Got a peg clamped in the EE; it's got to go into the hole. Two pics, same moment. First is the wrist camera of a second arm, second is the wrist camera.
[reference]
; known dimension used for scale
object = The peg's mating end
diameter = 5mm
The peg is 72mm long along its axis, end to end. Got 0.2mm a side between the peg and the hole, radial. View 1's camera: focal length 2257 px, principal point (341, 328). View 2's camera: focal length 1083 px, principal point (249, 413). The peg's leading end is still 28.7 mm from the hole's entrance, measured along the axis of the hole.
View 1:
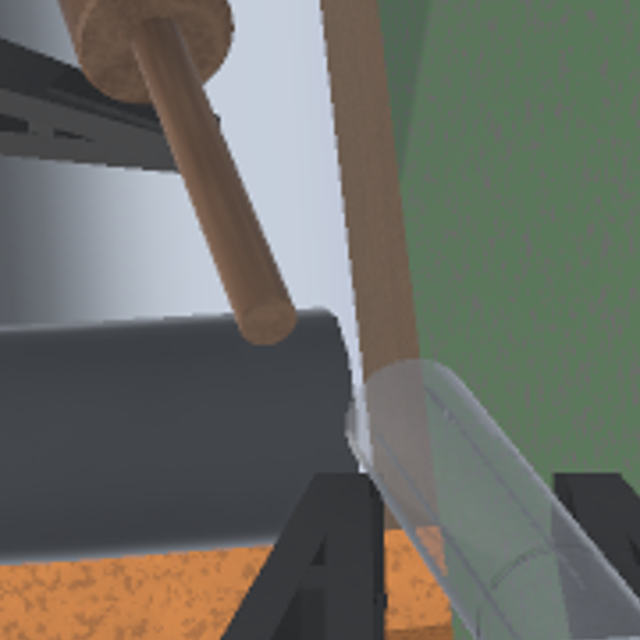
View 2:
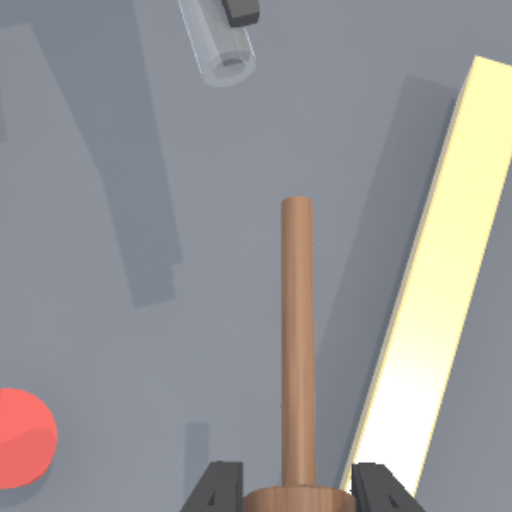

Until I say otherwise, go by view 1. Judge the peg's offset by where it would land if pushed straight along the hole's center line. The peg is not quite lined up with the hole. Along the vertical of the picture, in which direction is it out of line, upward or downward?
Downward
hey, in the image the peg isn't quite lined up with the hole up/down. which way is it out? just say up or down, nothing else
down
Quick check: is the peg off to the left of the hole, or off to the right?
It's off to the left.
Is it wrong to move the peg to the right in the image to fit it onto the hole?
No
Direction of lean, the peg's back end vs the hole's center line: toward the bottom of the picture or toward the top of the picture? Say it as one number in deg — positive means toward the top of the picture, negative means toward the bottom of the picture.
16
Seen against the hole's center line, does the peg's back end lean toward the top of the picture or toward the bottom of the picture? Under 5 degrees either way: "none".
up
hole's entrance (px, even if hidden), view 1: (408, 419)
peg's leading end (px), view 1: (268, 321)
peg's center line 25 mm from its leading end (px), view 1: (203, 158)
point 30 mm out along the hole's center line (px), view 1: (305, 277)
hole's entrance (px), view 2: (229, 69)
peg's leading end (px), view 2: (297, 204)
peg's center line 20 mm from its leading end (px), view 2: (297, 323)
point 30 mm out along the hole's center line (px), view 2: (279, 226)
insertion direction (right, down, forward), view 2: [-0.27, -0.92, 0.28]
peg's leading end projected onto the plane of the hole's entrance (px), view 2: (247, 51)
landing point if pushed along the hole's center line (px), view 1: (360, 463)
